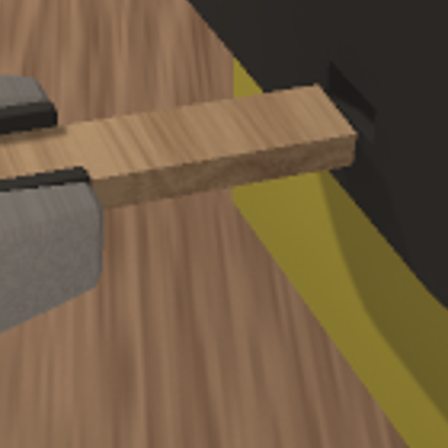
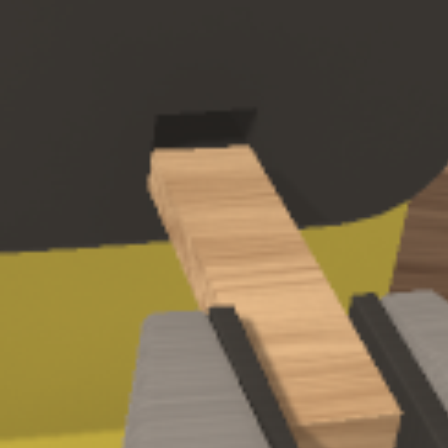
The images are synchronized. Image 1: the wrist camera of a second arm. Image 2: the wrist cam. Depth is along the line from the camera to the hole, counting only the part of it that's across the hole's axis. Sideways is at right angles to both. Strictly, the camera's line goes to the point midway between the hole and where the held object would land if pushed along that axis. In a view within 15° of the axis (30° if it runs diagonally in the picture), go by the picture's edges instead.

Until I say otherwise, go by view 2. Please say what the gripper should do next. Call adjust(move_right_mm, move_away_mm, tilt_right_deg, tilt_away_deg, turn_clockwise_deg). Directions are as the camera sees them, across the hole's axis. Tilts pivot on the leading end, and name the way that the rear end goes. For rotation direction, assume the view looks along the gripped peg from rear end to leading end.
adjust(2.0, -2.2, 1, 5, 0)

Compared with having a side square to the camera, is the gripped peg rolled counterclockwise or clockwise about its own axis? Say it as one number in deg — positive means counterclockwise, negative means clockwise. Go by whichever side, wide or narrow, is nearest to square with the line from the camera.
-29
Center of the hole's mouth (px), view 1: (350, 101)
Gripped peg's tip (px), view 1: (334, 124)
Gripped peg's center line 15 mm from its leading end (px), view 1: (199, 147)
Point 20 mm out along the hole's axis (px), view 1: (170, 149)
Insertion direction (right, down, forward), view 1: [0.91, -0.20, 0.36]
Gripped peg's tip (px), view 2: (199, 167)
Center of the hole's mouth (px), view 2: (204, 132)
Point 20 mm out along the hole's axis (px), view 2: (273, 256)
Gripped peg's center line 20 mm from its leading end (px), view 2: (256, 282)
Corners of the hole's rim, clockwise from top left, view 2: (156, 115), (257, 108), (251, 148), (151, 156)
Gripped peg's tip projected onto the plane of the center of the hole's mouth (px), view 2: (195, 159)
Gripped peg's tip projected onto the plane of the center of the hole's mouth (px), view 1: (346, 121)

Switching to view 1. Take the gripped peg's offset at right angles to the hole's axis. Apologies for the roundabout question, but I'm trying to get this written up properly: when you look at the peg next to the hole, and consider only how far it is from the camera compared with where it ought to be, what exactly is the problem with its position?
It's too far from the camera

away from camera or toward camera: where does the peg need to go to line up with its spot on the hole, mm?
toward camera, 2 mm

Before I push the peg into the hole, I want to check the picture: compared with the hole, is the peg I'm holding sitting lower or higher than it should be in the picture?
lower

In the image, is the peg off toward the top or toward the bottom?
Bottom
